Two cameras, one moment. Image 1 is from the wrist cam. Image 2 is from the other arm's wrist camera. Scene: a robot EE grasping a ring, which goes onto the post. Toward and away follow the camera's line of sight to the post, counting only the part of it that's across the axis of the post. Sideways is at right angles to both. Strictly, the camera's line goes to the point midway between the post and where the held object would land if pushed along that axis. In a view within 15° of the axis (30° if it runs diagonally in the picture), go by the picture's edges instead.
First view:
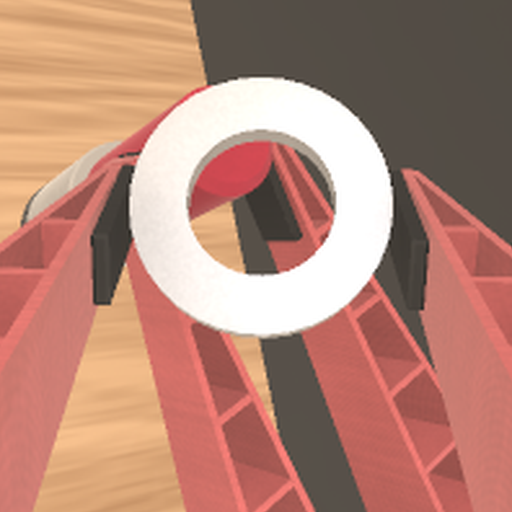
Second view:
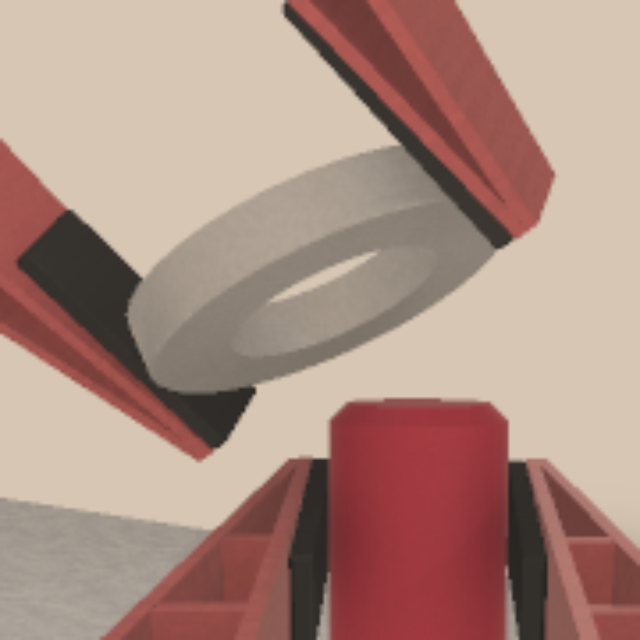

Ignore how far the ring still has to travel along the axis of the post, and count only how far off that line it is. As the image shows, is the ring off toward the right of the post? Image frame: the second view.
No

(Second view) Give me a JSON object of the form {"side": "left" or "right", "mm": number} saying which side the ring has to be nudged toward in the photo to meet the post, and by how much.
{"side": "right", "mm": 9.1}

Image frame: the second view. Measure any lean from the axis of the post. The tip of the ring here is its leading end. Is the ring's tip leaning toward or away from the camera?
It's leaning toward the camera.

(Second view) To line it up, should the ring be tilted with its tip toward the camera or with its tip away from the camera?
Tilt it 17° with its tip away from the camera.

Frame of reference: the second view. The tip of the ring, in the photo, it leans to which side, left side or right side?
right

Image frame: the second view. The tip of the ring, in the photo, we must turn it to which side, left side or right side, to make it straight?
left

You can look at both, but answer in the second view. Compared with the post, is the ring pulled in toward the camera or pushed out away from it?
Pulled in
